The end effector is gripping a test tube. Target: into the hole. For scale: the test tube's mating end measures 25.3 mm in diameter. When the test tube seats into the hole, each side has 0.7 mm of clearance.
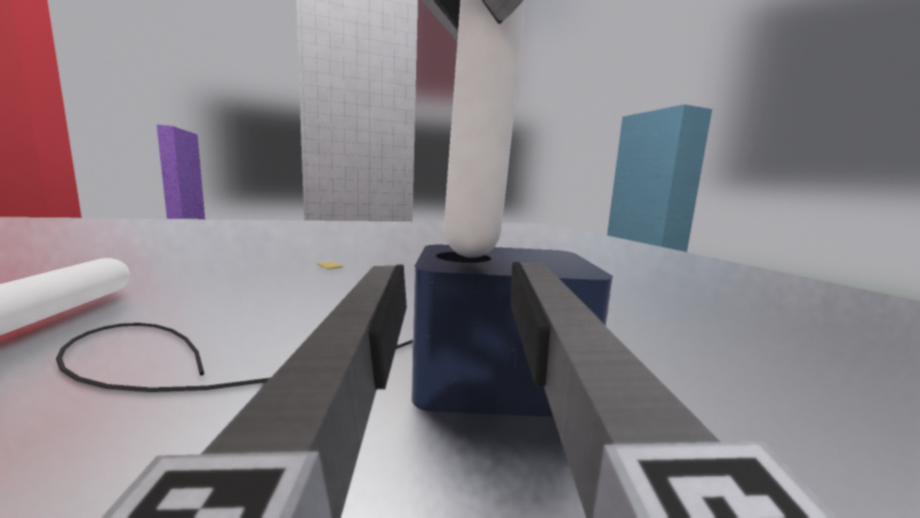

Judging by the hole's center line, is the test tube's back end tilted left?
no
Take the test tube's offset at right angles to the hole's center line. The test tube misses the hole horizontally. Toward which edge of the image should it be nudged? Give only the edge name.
left
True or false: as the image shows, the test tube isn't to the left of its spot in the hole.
True
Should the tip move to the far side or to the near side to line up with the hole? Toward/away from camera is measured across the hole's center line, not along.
far side
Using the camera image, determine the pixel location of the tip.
(470, 256)
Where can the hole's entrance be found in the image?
(463, 256)
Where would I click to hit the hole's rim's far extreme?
(464, 251)
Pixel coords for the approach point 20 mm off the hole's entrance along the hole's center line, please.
(465, 214)
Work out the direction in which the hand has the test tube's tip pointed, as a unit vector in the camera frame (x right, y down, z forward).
[-0.08, 0.97, 0.22]
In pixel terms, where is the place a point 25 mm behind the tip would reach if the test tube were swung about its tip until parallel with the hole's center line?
(473, 200)
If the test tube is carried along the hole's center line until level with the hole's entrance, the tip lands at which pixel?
(469, 261)
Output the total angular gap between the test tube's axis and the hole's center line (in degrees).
2
